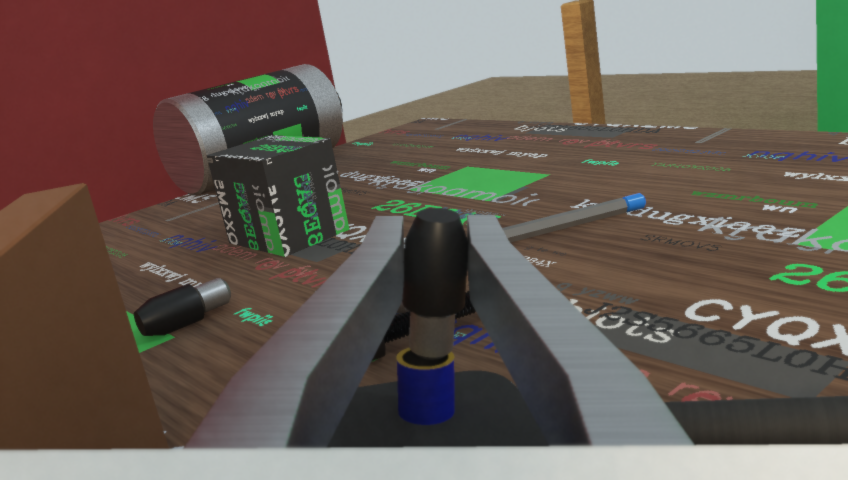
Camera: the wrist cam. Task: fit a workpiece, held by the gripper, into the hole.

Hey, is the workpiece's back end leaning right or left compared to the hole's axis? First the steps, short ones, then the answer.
Leading end at [430, 351]
30 mm back along its center line: [436, 242]
If it were straight, that would be at [428, 237]
The difference has a component of 7.6 px right
At about 4.15 px/mm, that's 7.6 / 4.15 = 1.8 mm
Its back end leans asin(1.8 / 30) = 3° that way, so its leading end points left
So: Right
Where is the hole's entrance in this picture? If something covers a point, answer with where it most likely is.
[425, 357]
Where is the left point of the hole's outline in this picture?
[402, 357]
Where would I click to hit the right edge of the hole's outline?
[448, 356]
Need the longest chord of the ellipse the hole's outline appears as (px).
46 px
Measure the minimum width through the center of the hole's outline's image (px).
19 px
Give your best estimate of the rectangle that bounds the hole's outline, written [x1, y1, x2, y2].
[402, 347, 448, 366]
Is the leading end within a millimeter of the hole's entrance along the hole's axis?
Yes
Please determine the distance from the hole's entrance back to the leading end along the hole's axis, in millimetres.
0.6 mm
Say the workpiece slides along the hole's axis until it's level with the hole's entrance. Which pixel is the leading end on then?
[430, 354]
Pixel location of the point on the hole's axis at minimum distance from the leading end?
[425, 354]
